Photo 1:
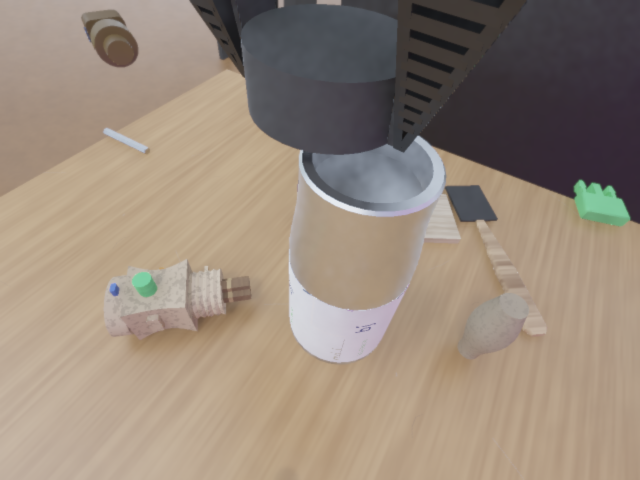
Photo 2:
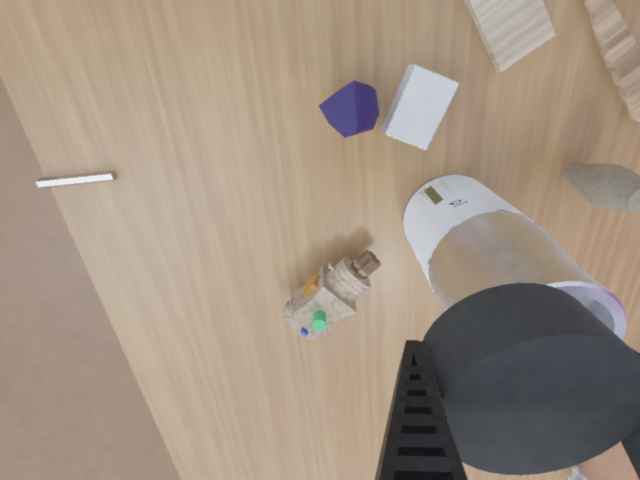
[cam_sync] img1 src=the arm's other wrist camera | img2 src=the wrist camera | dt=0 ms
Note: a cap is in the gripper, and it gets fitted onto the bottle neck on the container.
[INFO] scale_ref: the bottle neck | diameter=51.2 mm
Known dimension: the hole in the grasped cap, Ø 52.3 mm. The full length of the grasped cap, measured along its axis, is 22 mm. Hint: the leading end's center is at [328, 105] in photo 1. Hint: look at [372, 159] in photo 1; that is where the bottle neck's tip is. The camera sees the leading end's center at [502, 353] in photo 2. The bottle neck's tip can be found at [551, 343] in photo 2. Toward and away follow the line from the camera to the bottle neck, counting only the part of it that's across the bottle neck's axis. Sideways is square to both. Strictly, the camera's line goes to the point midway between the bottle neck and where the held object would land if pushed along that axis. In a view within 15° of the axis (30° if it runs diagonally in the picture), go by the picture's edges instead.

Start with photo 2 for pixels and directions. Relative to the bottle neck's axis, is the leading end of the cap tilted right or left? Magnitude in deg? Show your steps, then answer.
Leading end at [502, 353]
20 mm back along its center line: [536, 406]
If it were straight, that would be at [536, 406]
The difference has a component of 0.0 px right
At about 3.77 px/mm, that's 0.0 / 3.77 = 0.0 mm
Its rear end leans asin(0.0 / 20) = 0° that way
So: 0°

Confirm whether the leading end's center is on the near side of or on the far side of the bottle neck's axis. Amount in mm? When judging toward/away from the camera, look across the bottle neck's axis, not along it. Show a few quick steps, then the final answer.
Photo 2: leading end at [502, 353], bottle neck at [551, 343]
Photo 1: leading end at [328, 105], bottle neck at [372, 159]
Let g be the gap along the axis, d the offset away from photo 2's camera, and s the offset to the right in photo 2
s ≈ -14.9 mm
In photo 2 it looks -4.2 mm out along the axis: 0.78 g + 0.62 d + 0.04 s = -4.2
In photo 1 it looks 15.0 mm out along the axis: 0.8 g - 0.57 d + 0.18 s = 15.0
Solving: g = 9.5 mm, d = -17.7 mm
So: near side, 17.7 mm
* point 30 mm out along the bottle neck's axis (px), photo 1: [392, 72]
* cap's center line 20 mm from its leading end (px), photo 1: [333, 45]
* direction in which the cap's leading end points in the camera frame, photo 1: [-0.06, 0.62, 0.78]
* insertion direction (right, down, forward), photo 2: [0.02, -0.44, 0.90]
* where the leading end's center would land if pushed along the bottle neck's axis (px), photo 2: [490, 333]
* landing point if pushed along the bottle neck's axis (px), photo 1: [326, 129]
